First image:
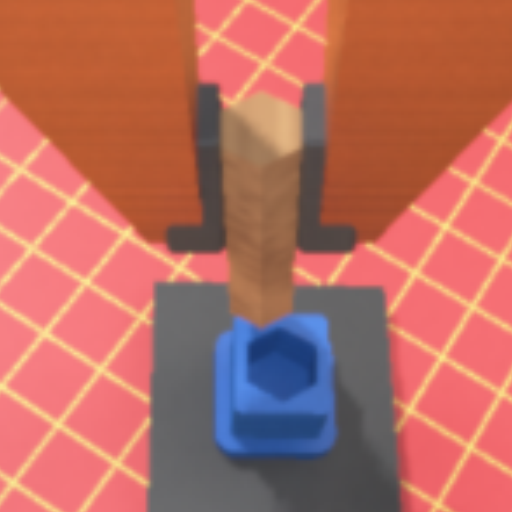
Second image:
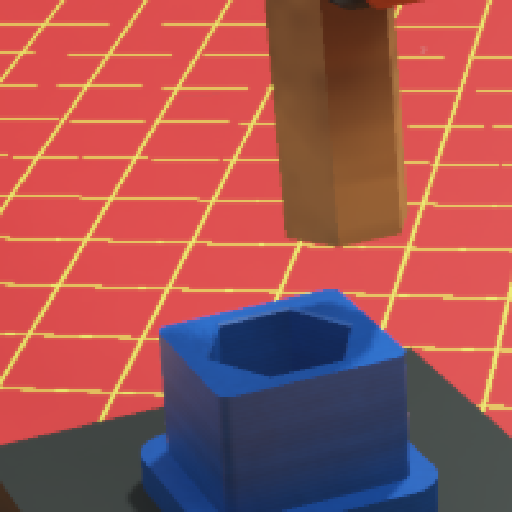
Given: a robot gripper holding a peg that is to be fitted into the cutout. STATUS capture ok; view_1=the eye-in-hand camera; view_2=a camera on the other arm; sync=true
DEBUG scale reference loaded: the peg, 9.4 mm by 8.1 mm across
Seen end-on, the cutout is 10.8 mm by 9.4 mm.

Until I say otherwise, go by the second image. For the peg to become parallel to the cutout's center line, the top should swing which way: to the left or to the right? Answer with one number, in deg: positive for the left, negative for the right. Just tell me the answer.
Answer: -2
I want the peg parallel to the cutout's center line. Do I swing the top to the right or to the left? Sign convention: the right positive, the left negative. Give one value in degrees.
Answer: 2
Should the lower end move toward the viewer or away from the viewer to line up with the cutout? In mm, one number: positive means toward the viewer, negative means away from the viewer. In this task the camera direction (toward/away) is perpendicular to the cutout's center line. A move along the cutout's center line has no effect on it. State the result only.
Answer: 5.6
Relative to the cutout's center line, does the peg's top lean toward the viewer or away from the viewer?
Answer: Away
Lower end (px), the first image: [261, 296]
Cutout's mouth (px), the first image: [281, 362]
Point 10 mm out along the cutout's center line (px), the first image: [290, 331]
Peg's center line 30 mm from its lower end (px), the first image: [261, 175]
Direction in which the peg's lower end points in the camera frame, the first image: [0.00, 0.49, 0.87]
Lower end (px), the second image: [347, 224]
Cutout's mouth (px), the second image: [280, 340]
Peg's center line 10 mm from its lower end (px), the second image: [336, 86]
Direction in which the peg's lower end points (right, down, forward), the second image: [0.10, 0.90, 0.42]
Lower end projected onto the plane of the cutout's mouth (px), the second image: [350, 303]
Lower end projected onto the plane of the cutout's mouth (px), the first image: [257, 315]
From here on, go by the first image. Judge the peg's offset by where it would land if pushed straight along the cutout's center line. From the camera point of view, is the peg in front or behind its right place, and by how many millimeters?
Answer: Behind, 5.9 mm
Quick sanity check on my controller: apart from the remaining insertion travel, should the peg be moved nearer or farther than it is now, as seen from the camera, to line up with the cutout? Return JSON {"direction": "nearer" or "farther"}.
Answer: {"direction": "nearer"}
